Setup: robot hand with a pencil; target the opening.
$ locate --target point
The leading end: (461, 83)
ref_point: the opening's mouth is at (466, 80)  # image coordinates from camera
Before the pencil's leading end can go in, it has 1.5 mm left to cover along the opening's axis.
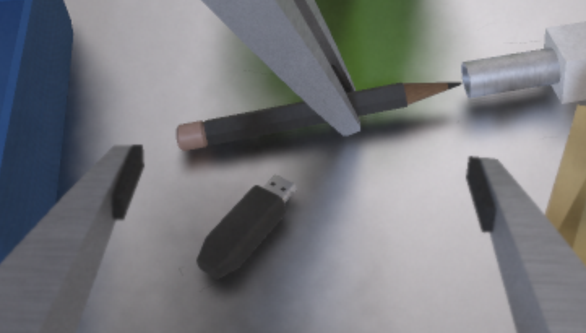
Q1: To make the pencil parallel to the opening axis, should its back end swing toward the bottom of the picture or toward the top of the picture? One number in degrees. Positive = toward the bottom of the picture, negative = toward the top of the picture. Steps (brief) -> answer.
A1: Leading end at (461, 83)
50 mm back along its center line: (300, 114)
If it were straight, that would be at (300, 110)
The difference has a component of 4.6 px toward the bottom of the picture
At about 3.32 px/mm, that's 4.6 / 3.32 = 1.4 mm
Its back end leans asin(1.4 / 50) = 2° that way, so its leading end points toward the top of the picture
Answer: -2
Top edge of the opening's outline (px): (463, 66)
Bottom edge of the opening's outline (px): (468, 94)
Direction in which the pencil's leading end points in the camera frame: [0.98, -0.19, 0.02]
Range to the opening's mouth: 23.7 cm
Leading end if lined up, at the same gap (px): (461, 80)
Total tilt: 2 deg
